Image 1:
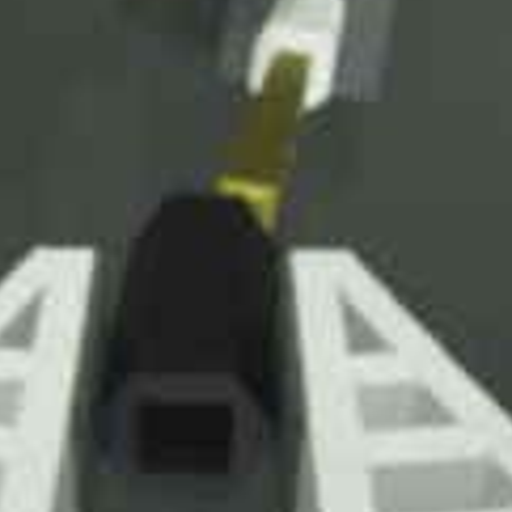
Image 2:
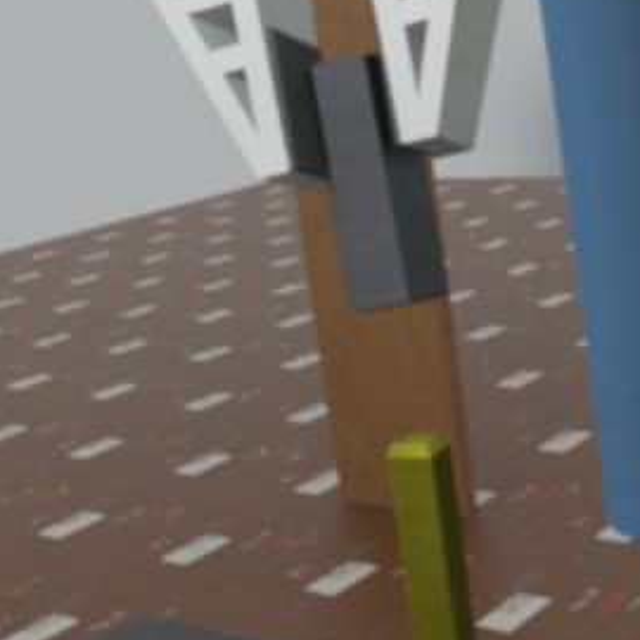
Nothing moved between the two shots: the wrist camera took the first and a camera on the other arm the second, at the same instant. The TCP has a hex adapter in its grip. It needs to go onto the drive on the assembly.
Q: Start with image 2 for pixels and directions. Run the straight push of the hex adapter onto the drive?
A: Not yet. Tilt the hex adapter's rear end 3° right and 9° to the near side, pivoting on its leading end. Twist it 8° clockwise, as seen from its rear end. Shift the hex adapter 3.7 mm to the far side. Then guide it straight on.
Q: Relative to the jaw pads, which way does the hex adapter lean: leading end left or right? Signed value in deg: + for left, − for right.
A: 3
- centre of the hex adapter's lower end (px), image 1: (204, 246)
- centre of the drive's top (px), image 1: (241, 214)
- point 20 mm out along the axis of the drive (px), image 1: (215, 285)
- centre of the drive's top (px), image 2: (418, 439)
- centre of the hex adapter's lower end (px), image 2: (399, 303)
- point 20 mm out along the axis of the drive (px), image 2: (397, 288)
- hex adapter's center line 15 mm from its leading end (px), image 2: (377, 182)
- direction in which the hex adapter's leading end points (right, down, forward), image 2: [0.18, 0.98, 0.08]
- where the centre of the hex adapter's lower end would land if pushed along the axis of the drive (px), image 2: (419, 448)
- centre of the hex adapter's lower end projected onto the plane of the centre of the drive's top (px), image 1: (230, 184)
